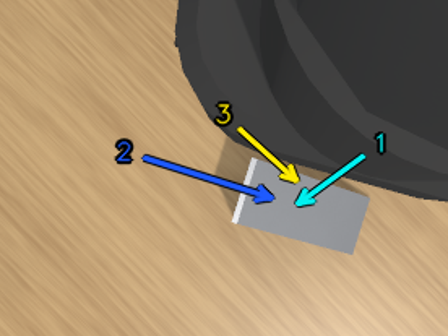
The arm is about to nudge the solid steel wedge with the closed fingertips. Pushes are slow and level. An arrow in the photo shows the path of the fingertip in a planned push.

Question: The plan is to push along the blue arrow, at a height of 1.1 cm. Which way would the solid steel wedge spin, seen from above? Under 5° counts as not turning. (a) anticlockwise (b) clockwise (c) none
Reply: c
